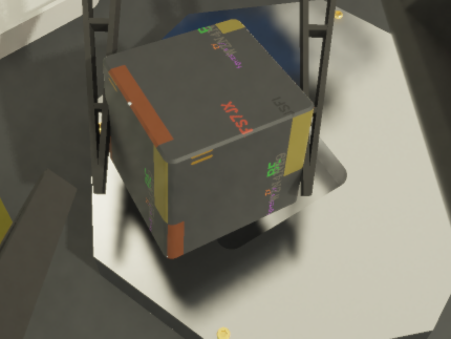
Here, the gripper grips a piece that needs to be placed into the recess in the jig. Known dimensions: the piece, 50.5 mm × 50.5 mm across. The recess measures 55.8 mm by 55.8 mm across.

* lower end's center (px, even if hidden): [202, 177]
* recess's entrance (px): [251, 157]
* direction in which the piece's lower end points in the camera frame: [-0.10, 0.79, 0.61]
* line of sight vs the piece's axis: 39.7°
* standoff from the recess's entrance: 11 mm
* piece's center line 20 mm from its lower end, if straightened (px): [200, 147]
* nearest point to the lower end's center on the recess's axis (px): [252, 141]
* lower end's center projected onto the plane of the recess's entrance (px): [203, 193]
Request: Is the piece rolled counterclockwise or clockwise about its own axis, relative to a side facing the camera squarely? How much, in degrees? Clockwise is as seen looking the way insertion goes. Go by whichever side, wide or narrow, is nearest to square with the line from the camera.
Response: 29.6° counterclockwise
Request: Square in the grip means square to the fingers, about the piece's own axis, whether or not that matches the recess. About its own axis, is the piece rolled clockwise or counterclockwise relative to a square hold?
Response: counterclockwise
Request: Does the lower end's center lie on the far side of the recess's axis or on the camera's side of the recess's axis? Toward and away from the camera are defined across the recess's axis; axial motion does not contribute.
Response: camera's side
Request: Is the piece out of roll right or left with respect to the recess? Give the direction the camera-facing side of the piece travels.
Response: left
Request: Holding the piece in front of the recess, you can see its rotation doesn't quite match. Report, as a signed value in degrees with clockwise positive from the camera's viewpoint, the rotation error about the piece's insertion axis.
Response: +2.3 degrees
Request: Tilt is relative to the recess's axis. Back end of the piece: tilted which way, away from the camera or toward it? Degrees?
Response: Away from the camera, 10.4°
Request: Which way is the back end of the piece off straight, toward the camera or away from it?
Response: Away from the camera, by 10.4°.
